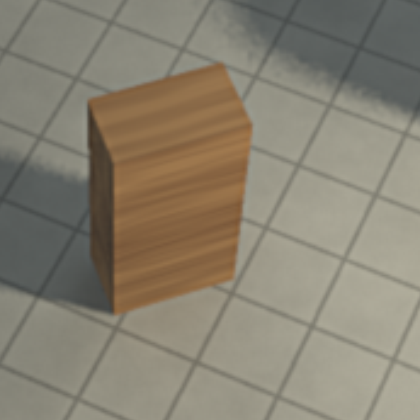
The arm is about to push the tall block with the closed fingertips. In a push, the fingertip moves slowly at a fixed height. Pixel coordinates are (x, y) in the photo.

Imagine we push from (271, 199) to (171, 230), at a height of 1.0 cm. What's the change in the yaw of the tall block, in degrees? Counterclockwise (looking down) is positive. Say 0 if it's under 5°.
36
